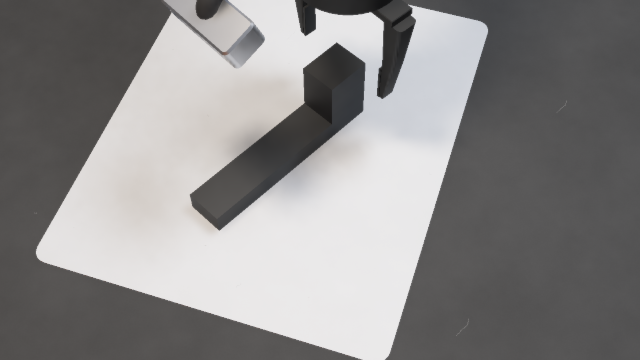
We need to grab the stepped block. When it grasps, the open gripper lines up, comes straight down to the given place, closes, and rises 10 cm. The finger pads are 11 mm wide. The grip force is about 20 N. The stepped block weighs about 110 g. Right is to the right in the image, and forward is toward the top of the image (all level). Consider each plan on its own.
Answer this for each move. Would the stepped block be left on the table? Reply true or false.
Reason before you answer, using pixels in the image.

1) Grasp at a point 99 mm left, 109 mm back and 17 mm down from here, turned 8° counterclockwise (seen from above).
Open fingertips: [166, 167] and [246, 228]
Their height above the table: 37 mm
Way in: clear.
Between the pads: nothing. They close 21 mm short of it.
Answer: true

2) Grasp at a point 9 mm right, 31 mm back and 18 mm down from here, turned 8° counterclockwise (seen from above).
Open fingertips: [317, 83] and [398, 136]
Their height above the table: 36 mm
Way in: a finger hits the stepped block at [311, 68].
Answer: true

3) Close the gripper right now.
Open fingertips: [310, 33] and [381, 91]
Their height above the table: 54 mm
Way in: clear.
The fingers overlap it by 4 mm from their tips.
Width at the pads: 30 mm
Once gripped, the pads press on it head-on.
Weight: about 110 g
Center of mass: [300, 126], 48 mm horizontally from the middle of where it's gripped
The pads can hold that.
Answer: false
